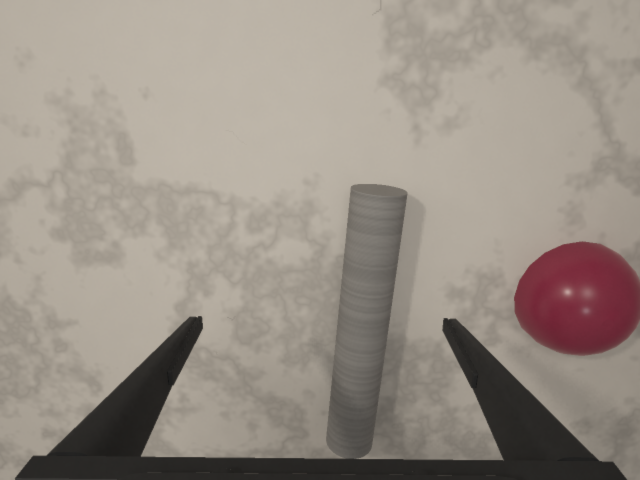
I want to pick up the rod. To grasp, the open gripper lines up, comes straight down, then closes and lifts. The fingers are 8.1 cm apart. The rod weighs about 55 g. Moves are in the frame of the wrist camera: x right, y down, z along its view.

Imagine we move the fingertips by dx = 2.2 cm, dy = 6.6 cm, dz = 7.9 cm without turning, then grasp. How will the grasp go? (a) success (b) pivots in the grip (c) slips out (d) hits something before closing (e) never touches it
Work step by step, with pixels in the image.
Open fingertips: [285, 421] and [441, 422]
Their height above the table: 1.0 cm
Way in: clear.
The fingers overlap it by 1.4 cm from their tips.
Width at the pads: 2.3 cm
Once gripped, the pads press on it head-on.
Weight: about 55 g
Center of mass: [362, 327], 5.6 cm horizontally from the middle of where it's gripped
The pads can hold that.
Answer: a

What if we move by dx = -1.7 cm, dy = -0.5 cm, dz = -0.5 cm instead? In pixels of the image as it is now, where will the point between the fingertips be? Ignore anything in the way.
[270, 309]

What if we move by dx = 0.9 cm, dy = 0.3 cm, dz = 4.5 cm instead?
[343, 310]

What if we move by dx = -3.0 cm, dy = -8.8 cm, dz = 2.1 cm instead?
[244, 84]

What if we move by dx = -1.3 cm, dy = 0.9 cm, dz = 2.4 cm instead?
[289, 335]

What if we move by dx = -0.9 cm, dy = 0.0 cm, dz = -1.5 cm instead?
[291, 332]

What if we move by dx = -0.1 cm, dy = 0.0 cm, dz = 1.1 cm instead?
[320, 317]

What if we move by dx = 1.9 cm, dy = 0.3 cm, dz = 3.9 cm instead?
[365, 312]

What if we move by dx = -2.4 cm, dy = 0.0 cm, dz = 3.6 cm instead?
[264, 306]
